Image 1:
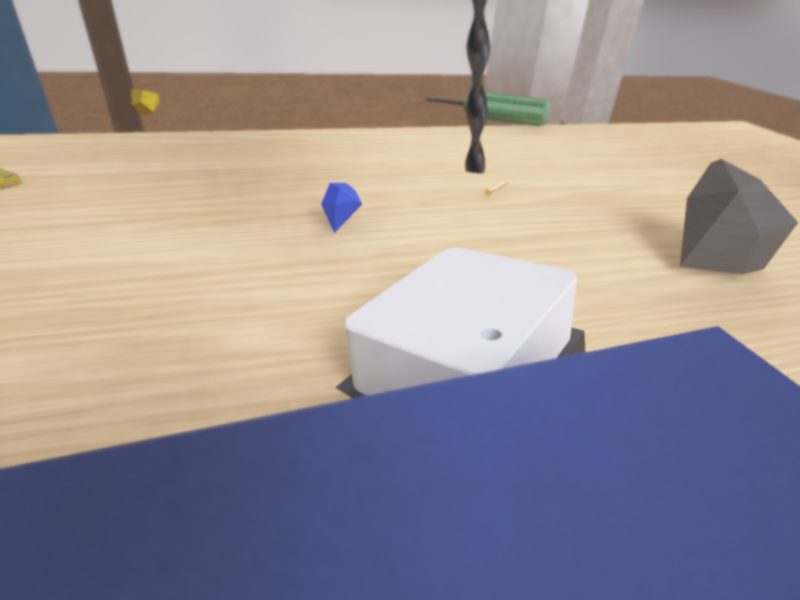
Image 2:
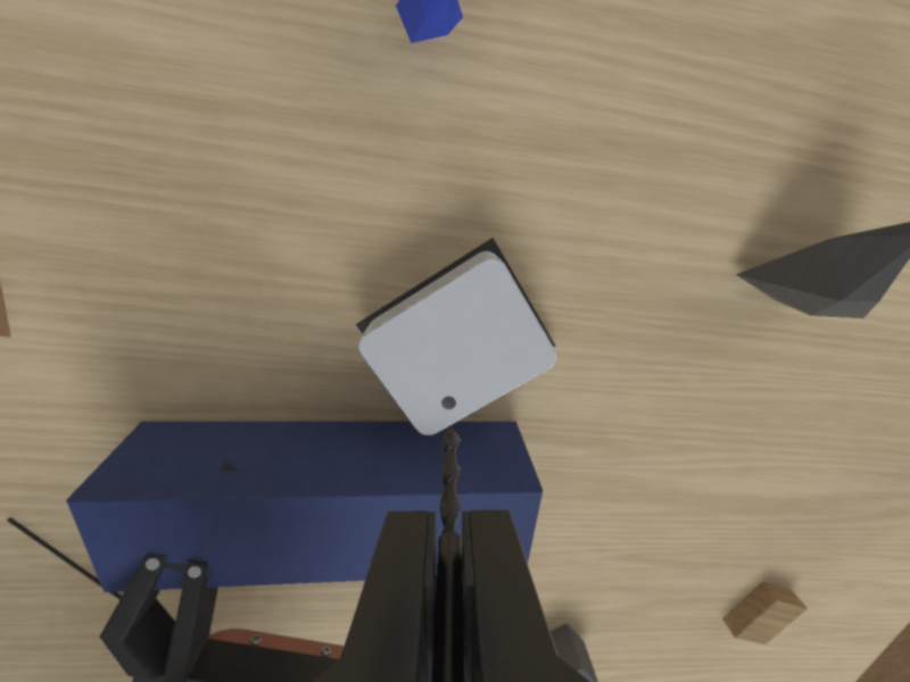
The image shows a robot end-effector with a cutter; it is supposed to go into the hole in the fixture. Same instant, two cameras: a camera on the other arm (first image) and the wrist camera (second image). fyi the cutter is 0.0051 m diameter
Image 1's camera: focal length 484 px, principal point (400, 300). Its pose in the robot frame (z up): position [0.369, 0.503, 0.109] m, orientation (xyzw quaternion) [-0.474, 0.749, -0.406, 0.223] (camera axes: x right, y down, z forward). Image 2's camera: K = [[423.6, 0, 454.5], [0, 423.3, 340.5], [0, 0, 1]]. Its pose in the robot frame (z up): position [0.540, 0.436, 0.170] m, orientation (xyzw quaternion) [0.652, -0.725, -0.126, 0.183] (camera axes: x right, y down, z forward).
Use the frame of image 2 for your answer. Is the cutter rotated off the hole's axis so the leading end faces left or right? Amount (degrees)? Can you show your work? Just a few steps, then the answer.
Leading end at (452, 432)
50 mm back along its center line: (449, 590)
If it were straight, that would be at (455, 571)
The difference has a component of 5.9 px left
At about 5.44 px/mm, that's 5.9 / 5.44 = 1.1 mm
Its back end leans asin(1.1 / 50) = 1° that way, so its leading end points right
Final answer: right, 1°
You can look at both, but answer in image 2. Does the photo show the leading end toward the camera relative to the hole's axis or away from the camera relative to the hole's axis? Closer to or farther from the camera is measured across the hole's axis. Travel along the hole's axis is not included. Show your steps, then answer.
Image 2: leading end at (452, 432), hole at (448, 403)
Image 1: leading end at (474, 171), hole at (490, 333)
Let g be the gap along the axis, d the offset away from image 2's camera, and s the offset to the right in image 2
s ≈ 1.0 mm
In image 2 it looks 8.7 mm out along the axis: 0.43 g + 0.9 d - 0.01 s = 8.7
In image 1 it looks 39.1 mm out along the axis: 0.83 g - 0.47 d + 0.29 s = 39.1
Solving: g = 41.1 mm, d = -10.0 mm
Final answer: toward
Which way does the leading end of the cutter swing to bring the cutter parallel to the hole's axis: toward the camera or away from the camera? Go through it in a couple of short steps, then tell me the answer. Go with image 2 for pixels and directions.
If it were straight, the cutter would be seen about 30° from end-on
It's seen about 35° from end-on
Its back end leans 35 - 30 = 5° away from the camera, so its leading end points toward the camera
Final answer: away
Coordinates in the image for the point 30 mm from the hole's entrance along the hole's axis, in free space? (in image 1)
(492, 227)
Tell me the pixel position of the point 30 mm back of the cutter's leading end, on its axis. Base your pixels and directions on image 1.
(478, 31)
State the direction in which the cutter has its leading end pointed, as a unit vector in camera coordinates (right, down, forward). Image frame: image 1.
[0.06, 0.82, 0.57]
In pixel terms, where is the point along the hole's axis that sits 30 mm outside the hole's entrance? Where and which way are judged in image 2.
(448, 443)
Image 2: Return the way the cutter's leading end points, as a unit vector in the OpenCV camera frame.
[0.00, -0.38, 0.92]
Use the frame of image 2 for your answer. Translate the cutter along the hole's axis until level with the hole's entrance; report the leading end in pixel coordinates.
(450, 379)
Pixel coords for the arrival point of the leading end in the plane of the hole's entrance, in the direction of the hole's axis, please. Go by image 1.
(474, 315)
